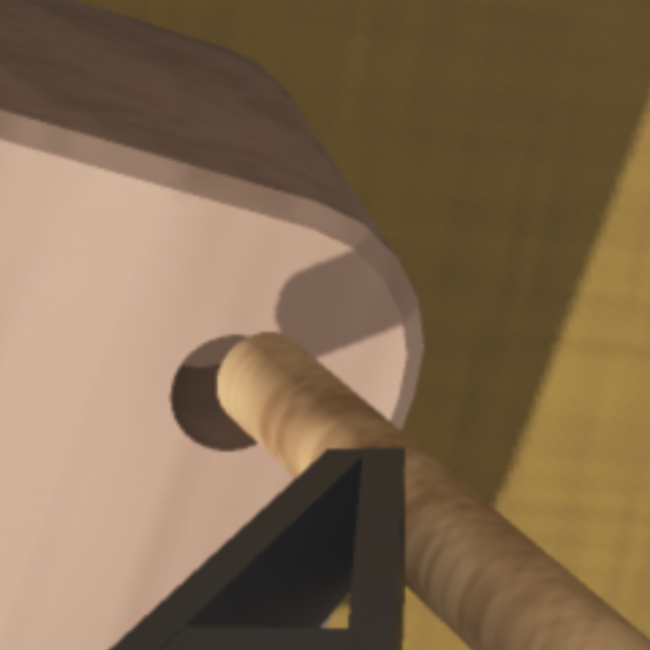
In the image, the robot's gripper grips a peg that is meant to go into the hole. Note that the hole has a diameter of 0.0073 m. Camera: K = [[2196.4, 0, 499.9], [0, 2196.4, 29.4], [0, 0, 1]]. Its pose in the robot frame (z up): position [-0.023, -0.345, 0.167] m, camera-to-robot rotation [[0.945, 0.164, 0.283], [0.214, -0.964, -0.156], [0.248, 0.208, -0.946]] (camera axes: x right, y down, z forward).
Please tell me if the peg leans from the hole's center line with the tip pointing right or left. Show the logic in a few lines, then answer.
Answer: Tip at (262, 377)
30 mm back along its center line: (518, 609)
If it were straight, that would be at (361, 621)
The difference has a component of 153.2 px right
At about 22.53 px/mm, that's 153.2 / 22.53 = 6.8 mm
Its tail end leans asin(6.8 / 30) = 13° that way, so its tip points left
So: Left
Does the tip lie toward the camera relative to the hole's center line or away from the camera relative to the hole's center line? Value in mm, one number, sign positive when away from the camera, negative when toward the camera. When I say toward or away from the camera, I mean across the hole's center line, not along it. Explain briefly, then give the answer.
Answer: Tip at (262, 377), hole at (232, 393)
Gap along the axis ≈ 5.1 mm
Pushed straight in, it lands at (249, 347)
Its miss has a component of 36.3 px toward the camera
Scale that way ≈ 15.71 px/mm
Offset = 36.3 / 15.71 = 2.3 mm
So: -2.3
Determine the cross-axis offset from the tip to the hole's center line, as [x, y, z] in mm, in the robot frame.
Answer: [-0.5, -3.0, 0.0]
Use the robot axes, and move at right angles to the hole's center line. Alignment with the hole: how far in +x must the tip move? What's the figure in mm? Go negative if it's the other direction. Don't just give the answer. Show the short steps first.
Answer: Move right ≈ -1.9 mm, along [0.86, 0.51, 0.00]
Move away from the camera ≈ 2.3 mm, along [0.51, -0.86, 0.00]
x: -1.9 × 0.86 + 2.3 × 0.51 = -0.5 mm
So: -0.5
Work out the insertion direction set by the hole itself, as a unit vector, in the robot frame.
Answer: [0.00, 0.00, -1.00]
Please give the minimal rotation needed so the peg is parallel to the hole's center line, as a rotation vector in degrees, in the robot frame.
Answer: [2, -14, 0]
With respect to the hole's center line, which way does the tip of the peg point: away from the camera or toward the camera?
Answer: Toward
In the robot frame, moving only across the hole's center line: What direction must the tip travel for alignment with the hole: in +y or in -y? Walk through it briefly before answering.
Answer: Move right ≈ -1.9 mm, along [0.86, 0.51, 0.00]
Move away from the camera ≈ 2.3 mm, along [0.51, -0.86, 0.00]
y: -1.9 × 0.51 + 2.3 × -0.86 = -2.9 mm
So: -y
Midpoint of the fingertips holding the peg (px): (545, 508)
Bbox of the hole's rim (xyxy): [170, 335, 293, 450]
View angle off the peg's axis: 31 degrees
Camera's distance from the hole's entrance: 13.3 cm
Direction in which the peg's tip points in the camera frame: [-0.48, -0.21, 0.85]
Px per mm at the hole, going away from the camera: 15.6
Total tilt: 14 degrees
